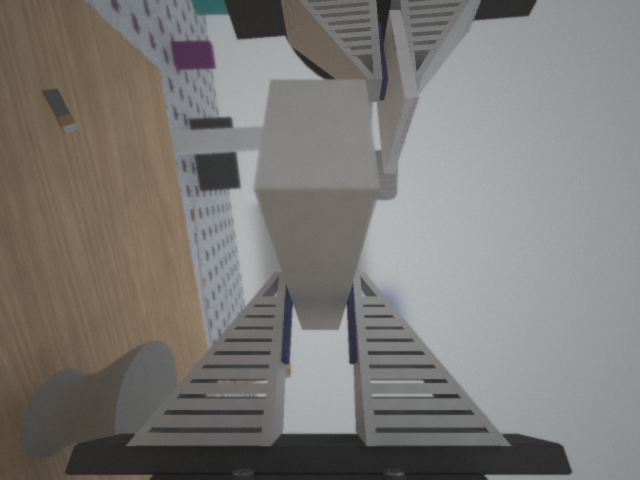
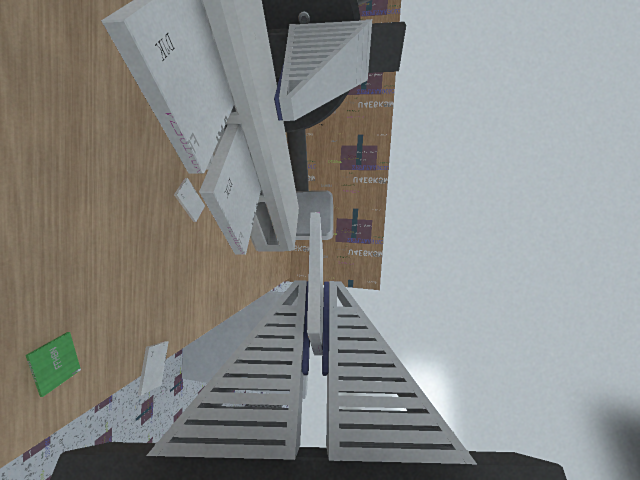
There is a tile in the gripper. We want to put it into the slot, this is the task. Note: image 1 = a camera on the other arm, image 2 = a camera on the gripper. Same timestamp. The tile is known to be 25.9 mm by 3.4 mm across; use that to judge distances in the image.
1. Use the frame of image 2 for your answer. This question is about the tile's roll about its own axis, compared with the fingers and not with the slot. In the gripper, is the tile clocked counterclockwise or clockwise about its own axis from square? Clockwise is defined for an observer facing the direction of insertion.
counterclockwise
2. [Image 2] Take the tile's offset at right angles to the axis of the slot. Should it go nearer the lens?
No
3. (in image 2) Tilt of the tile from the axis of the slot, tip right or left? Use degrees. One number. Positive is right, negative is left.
-2
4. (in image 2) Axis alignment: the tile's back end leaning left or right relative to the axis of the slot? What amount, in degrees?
right, 2°
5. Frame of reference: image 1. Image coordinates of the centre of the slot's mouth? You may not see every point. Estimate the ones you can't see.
[321, 151]
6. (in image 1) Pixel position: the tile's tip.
[398, 142]
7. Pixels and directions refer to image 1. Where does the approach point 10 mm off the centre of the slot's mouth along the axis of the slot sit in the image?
[321, 126]
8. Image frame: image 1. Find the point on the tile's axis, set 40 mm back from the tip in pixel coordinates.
[387, 60]
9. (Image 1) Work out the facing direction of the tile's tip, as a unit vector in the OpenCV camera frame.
[-0.03, 0.89, -0.46]
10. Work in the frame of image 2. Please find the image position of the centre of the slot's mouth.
[266, 226]
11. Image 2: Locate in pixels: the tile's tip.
[317, 233]
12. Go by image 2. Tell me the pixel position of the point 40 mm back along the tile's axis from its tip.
[316, 335]
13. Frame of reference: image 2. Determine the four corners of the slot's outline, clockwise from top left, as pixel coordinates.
[251, 203], [264, 203], [278, 245], [267, 245]
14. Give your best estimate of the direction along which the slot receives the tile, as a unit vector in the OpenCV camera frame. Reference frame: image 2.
[0.03, -0.81, 0.59]
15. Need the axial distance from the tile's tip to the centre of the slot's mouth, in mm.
4 mm
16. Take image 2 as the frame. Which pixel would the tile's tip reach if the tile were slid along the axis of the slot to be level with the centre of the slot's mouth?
[317, 224]
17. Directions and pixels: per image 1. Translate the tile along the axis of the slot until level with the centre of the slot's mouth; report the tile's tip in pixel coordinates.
[401, 153]
